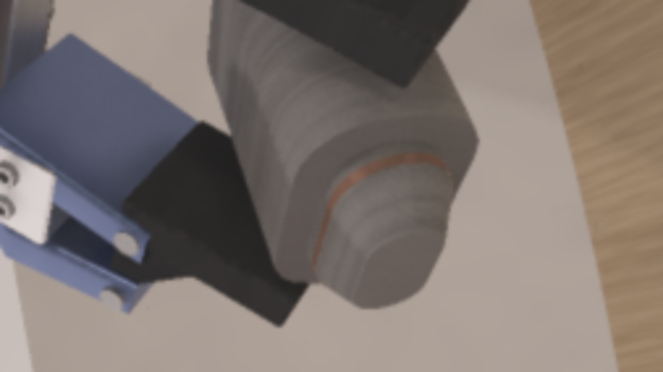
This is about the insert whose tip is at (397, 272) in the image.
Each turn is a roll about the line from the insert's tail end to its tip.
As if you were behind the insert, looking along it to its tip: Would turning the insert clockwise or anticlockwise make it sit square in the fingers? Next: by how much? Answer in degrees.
12° anticlockwise
